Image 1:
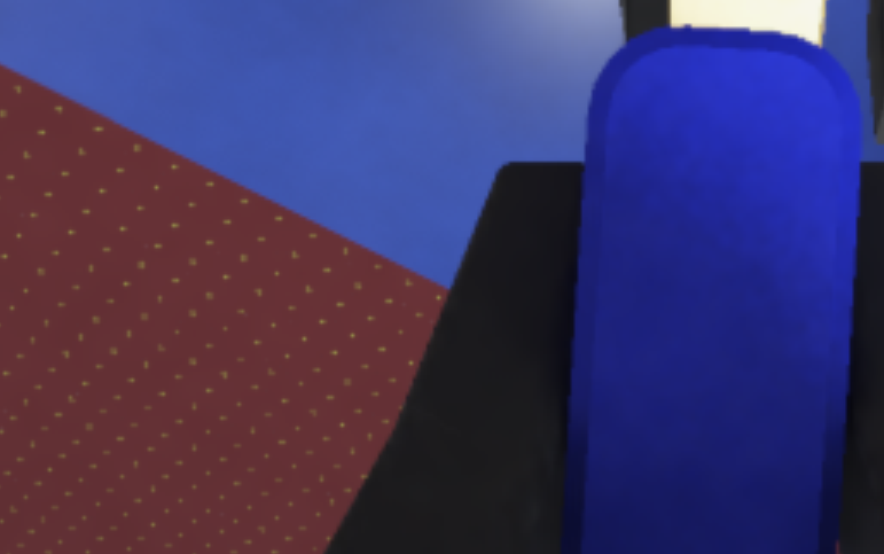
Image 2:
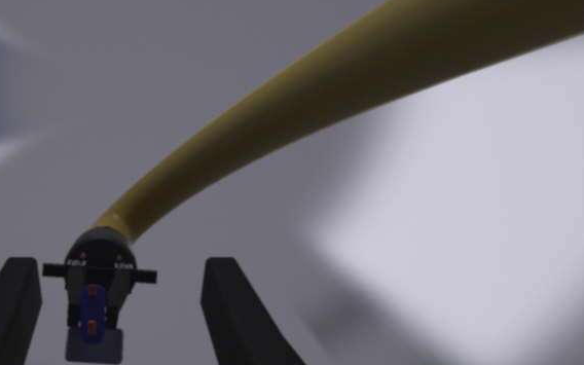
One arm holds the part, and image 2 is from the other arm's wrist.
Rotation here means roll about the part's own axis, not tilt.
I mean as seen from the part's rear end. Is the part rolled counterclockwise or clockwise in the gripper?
Clockwise
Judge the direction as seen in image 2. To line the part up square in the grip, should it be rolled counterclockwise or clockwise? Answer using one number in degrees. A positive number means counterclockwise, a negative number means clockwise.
-3
